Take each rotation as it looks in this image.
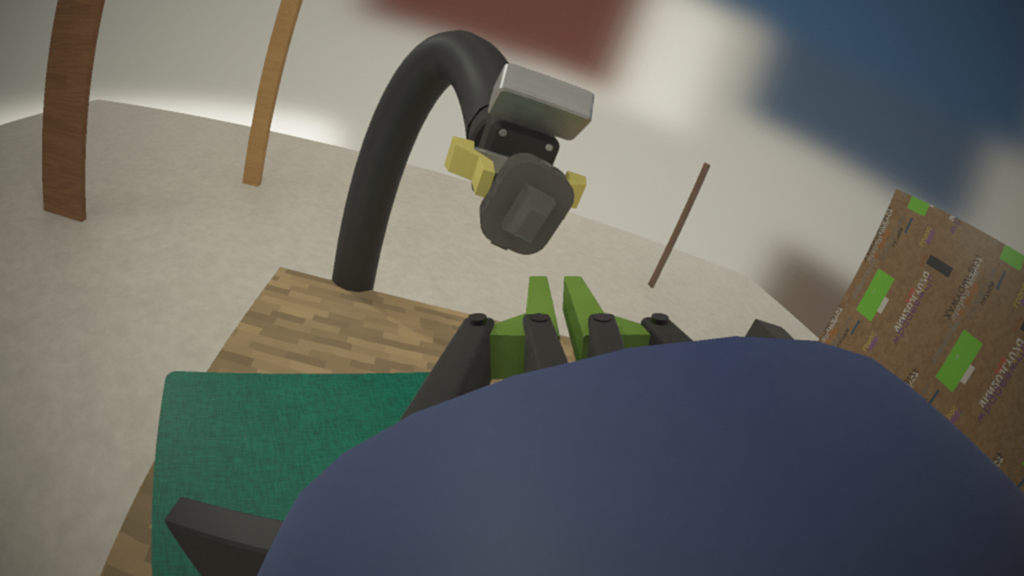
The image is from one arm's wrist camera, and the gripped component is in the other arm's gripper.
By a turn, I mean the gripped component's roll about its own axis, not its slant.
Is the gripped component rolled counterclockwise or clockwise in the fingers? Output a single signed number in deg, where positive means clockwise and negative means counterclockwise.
+10.7
